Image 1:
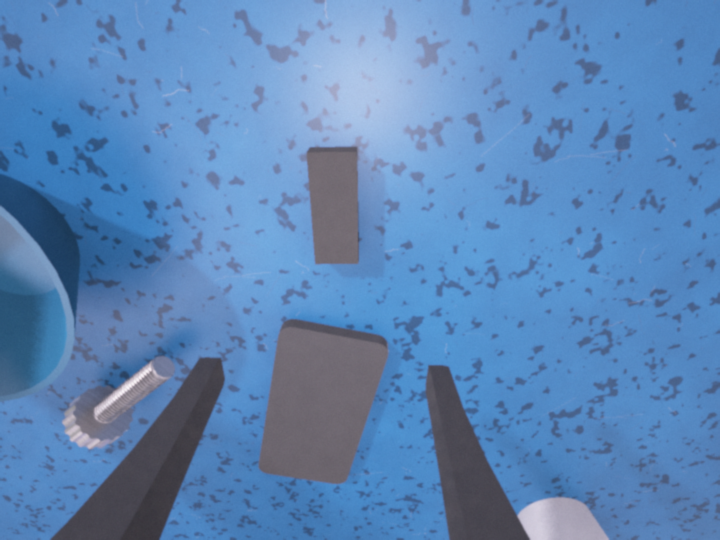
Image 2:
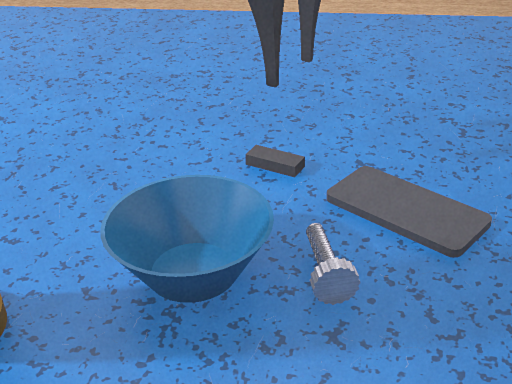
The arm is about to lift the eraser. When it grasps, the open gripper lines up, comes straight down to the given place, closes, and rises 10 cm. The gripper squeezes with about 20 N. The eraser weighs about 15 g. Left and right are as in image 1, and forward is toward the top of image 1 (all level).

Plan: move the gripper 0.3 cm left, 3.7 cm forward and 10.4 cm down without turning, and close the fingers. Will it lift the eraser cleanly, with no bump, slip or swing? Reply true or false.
true
